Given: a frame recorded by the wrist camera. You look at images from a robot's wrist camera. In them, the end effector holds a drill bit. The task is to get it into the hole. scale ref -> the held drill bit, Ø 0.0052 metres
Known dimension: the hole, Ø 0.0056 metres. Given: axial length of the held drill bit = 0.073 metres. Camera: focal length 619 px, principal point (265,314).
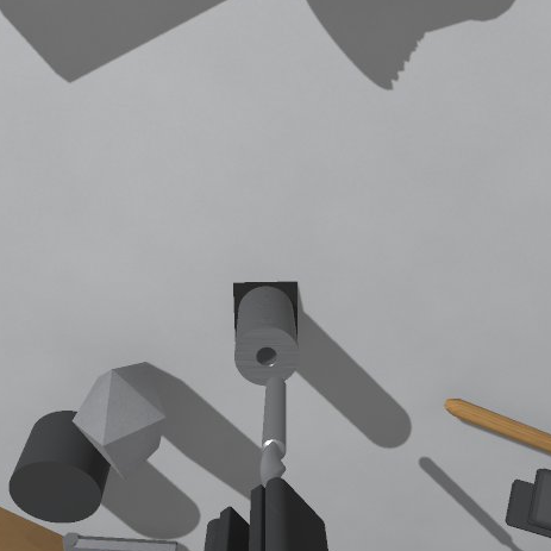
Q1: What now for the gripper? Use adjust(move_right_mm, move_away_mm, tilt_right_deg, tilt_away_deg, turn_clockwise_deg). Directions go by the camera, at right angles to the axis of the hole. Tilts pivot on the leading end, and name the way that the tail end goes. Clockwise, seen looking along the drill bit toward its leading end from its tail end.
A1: adjust(-2.2, -3.2, 2, 2, 0)

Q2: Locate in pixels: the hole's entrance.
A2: (266,356)

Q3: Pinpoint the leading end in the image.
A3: (276,385)

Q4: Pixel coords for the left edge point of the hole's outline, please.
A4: (256,357)

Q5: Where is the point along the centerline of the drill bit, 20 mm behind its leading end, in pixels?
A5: (274,422)

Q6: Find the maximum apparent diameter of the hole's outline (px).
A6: 20 px

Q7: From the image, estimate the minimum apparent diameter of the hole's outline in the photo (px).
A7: 18 px

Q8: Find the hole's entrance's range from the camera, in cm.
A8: 17.0 cm

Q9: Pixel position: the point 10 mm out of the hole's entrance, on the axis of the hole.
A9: (267,373)

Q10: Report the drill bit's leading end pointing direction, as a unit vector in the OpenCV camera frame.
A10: [0.03, -0.32, 0.95]

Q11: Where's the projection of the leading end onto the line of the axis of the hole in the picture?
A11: (267,374)

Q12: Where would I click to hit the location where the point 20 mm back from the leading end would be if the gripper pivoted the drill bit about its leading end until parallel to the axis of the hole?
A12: (278,425)

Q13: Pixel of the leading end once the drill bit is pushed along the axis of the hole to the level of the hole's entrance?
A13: (275,367)

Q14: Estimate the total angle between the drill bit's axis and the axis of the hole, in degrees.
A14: 3.2 degrees
